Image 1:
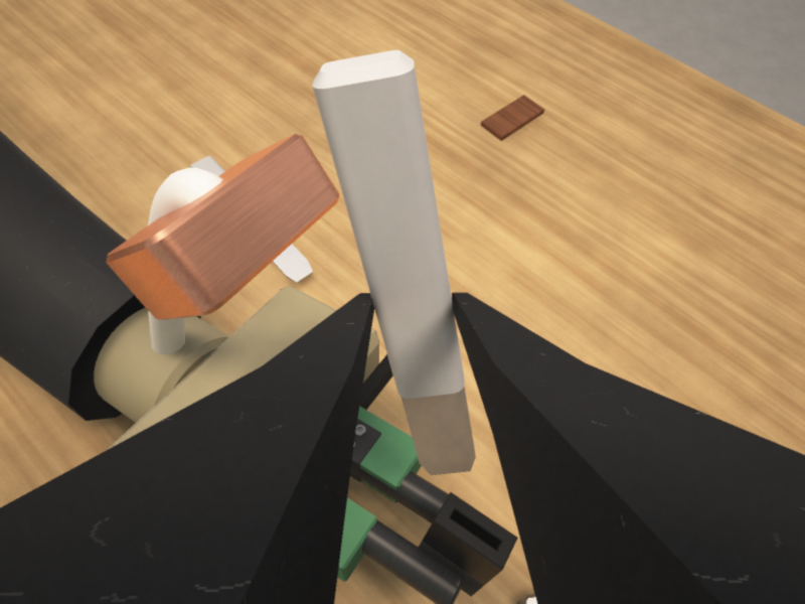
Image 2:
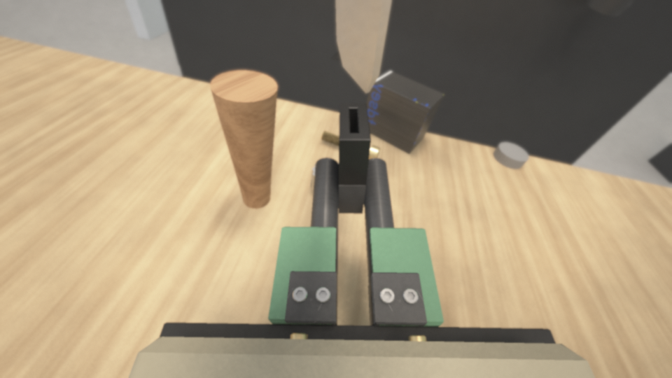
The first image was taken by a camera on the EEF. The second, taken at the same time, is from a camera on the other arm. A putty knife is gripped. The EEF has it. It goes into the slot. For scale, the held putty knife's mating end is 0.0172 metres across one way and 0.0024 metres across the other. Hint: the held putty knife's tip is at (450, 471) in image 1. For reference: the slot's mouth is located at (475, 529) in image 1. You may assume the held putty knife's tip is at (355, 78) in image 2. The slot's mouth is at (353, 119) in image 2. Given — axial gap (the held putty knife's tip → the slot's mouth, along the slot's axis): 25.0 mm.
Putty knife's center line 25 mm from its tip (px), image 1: (439, 422)
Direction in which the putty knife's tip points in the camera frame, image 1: [0.17, 0.76, 0.62]
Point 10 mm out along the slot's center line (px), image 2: (355, 97)
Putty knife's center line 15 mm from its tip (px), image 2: (358, 34)
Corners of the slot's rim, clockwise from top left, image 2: (349, 107), (357, 107), (359, 132), (350, 132)
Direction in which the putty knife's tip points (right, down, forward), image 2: [0.03, 0.38, 0.92]
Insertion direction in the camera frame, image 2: [0.00, 0.69, 0.72]
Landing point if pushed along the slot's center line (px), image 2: (352, 144)
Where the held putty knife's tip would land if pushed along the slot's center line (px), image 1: (436, 498)

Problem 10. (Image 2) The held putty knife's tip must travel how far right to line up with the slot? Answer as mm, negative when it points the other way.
+0.1

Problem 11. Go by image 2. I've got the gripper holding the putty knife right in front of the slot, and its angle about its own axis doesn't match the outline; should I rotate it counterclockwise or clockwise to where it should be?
Rotate it 33° clockwise.

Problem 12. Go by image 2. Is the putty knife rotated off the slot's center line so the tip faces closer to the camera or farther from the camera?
Farther

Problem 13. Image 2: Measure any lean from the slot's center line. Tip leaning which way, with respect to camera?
Away from the camera.

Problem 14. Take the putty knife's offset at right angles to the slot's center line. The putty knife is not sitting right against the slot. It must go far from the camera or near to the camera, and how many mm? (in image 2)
Far from the camera, by 16.5 mm.

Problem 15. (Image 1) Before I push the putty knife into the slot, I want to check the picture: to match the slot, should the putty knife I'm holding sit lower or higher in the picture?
lower

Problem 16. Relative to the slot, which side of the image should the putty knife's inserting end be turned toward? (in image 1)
Left

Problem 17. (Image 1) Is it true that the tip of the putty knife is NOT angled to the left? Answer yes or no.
yes
